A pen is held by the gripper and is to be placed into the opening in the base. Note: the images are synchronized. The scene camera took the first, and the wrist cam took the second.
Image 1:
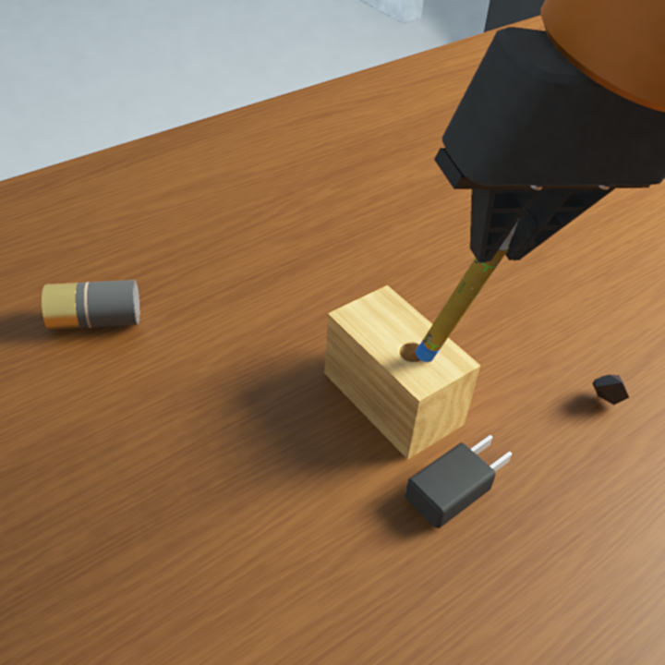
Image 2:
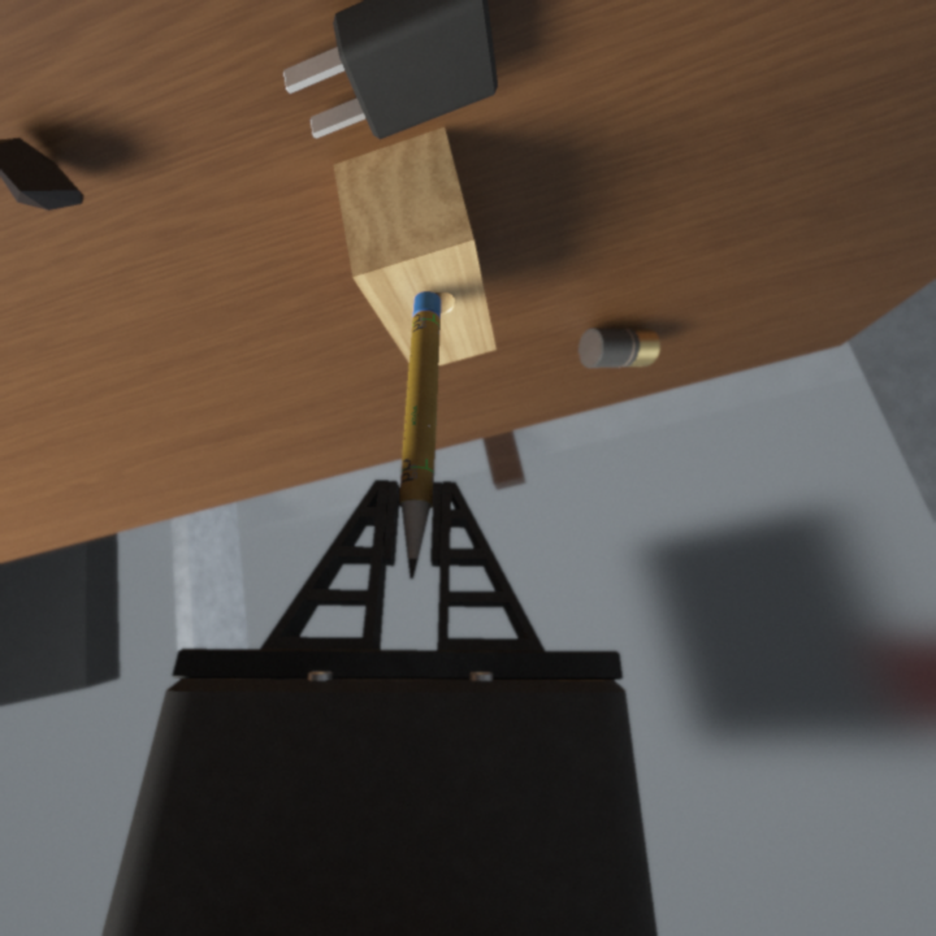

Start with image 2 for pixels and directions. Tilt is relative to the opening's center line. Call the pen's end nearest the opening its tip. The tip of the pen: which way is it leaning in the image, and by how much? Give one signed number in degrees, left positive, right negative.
-11.6°

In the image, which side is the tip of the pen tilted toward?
Right

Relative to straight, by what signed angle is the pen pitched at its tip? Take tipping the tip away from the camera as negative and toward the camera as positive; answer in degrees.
-11.1°

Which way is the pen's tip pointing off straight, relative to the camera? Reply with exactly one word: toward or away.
away

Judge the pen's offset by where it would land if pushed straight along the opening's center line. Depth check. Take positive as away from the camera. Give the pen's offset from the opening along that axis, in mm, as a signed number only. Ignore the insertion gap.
-5.8

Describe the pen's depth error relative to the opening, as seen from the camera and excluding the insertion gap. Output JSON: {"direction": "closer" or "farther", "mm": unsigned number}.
{"direction": "closer", "mm": 5.8}
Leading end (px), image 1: (424, 355)
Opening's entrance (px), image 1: (412, 351)
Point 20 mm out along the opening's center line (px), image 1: (417, 322)
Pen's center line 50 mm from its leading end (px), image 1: (469, 286)
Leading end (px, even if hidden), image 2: (427, 299)
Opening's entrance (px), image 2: (437, 305)
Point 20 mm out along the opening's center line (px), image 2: (447, 353)
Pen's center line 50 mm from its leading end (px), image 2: (420, 422)
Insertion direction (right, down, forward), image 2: [-0.21, -0.95, 0.24]
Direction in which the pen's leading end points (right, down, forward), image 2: [0.00, -0.91, 0.41]
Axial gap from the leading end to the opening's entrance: 1.2 mm
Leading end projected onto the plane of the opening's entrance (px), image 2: (427, 296)
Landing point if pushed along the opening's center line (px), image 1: (423, 357)

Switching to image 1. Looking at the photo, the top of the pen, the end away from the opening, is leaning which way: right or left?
right

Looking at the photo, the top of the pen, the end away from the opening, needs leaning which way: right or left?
left
